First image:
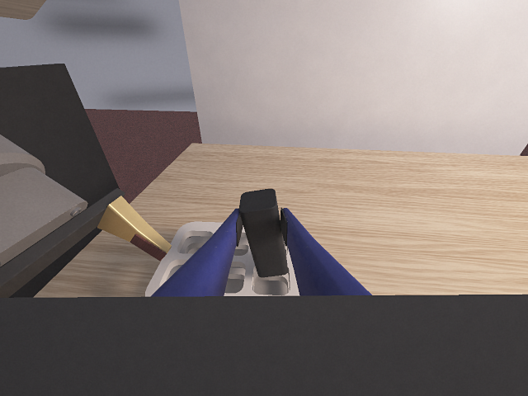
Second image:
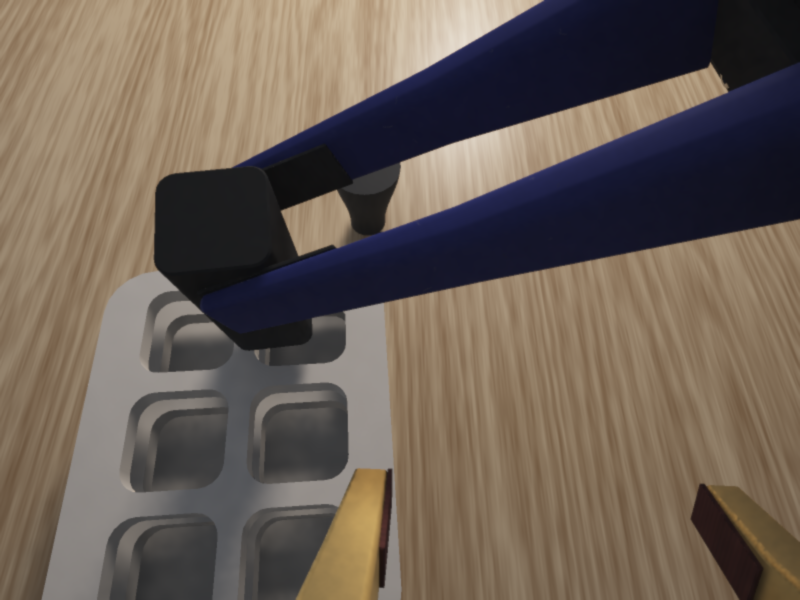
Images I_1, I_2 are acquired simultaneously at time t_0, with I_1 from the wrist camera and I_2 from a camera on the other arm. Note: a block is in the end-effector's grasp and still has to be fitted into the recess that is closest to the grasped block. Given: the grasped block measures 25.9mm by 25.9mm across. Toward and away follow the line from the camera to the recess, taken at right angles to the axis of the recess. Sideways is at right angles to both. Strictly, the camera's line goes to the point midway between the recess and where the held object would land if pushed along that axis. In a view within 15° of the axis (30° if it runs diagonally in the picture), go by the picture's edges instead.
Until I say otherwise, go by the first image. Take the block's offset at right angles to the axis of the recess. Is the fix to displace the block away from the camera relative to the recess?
No

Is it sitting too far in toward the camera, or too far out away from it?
Too far out away from it

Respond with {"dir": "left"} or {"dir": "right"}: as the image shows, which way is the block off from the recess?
{"dir": "right"}

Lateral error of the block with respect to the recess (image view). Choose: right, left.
Right

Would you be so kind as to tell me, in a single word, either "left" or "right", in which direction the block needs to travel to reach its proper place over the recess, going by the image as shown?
left

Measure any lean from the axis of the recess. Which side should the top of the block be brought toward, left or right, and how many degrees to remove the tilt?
Right, 10°

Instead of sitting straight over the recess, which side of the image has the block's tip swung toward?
Right

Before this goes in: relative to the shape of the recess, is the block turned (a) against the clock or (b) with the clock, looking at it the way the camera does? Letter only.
a

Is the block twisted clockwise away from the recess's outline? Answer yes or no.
No

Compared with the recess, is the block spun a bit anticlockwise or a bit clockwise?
anticlockwise
